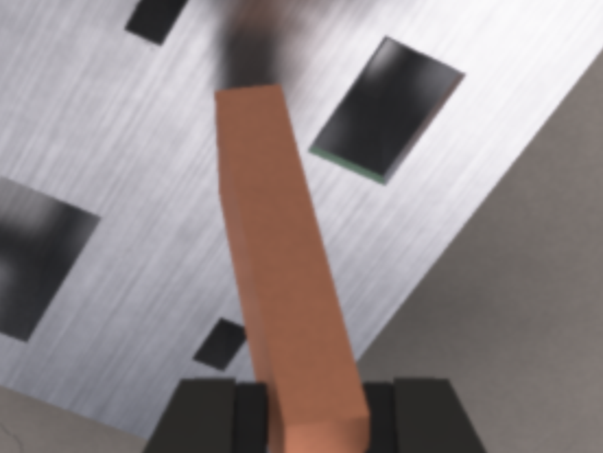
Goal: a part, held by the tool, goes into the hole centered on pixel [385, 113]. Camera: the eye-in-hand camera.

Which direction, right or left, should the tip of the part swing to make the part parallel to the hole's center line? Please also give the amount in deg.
Right, 10 degrees
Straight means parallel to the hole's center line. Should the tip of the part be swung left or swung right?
It should be swung right.
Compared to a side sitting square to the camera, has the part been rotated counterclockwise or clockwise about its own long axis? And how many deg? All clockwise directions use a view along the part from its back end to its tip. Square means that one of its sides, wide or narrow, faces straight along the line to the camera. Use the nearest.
Clockwise, 9 degrees
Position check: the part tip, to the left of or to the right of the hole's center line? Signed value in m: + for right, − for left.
-0.0123
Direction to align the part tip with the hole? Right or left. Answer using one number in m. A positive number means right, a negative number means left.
0.0123
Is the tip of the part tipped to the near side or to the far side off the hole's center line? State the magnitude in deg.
Near side, 2 degrees
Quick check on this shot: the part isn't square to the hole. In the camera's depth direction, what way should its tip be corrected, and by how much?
Away from the camera, 2°
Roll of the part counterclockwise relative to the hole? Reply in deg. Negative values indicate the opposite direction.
29
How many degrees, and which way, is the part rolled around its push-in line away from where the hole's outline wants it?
29° counterclockwise.
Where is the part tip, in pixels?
(249, 141)
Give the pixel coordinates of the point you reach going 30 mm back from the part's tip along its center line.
(305, 385)
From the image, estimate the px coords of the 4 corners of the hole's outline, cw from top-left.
(387, 41), (459, 76), (383, 180), (313, 149)
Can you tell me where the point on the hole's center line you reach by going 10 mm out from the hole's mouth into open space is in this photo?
(389, 180)
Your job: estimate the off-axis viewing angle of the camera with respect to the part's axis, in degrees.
38 degrees
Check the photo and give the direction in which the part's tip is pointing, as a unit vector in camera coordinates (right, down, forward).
[-0.17, -0.62, 0.76]
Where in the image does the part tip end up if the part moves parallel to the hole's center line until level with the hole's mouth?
(250, 111)
